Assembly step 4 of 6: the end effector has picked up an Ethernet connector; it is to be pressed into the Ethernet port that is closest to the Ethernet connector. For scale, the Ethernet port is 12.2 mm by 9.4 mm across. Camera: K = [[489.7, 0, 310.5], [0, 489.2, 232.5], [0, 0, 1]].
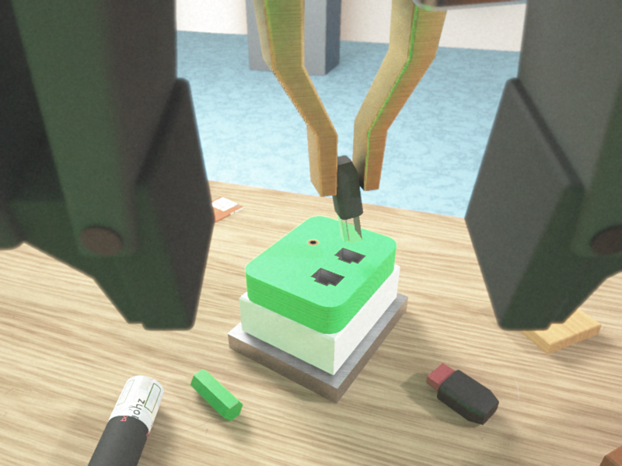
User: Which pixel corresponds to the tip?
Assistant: x=352, y=237
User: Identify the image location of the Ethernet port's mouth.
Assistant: x=350, y=255
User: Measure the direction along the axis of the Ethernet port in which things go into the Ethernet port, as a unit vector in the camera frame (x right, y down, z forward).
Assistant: [-0.01, 0.86, 0.52]
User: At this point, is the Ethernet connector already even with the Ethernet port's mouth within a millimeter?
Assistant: no
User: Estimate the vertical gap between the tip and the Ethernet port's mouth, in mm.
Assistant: 11 mm
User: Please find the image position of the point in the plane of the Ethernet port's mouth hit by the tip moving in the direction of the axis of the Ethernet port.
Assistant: x=351, y=255
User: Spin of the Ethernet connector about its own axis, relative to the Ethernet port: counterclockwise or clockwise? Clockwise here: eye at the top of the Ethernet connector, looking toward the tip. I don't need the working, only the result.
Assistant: clockwise
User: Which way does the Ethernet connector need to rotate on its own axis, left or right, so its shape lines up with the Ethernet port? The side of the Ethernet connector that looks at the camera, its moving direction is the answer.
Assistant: right
